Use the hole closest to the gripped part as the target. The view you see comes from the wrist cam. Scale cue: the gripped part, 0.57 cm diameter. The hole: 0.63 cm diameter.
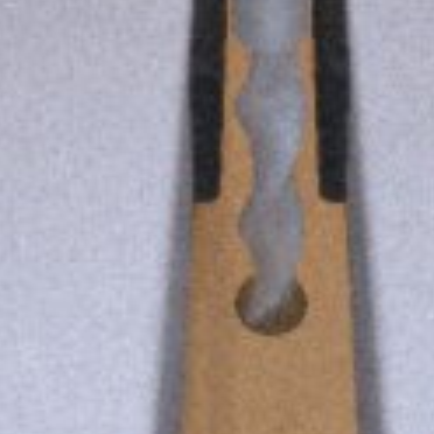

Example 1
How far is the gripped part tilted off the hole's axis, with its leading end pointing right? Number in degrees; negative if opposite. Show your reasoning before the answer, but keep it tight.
Leading end at (269, 300)
30 mm back along its center line: (269, 57)
If it were straight, that would be at (269, 57)
The difference has a component of 0.3 px left
At about 13.41 px/mm, that's 0.3 / 13.41 = 0.0 mm
Its tail end leans asin(0.0 / 30) = 0° that way
Answer: 0
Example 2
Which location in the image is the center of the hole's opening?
(271, 302)
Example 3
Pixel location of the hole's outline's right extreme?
(307, 302)
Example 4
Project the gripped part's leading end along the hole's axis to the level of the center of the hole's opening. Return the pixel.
(269, 301)
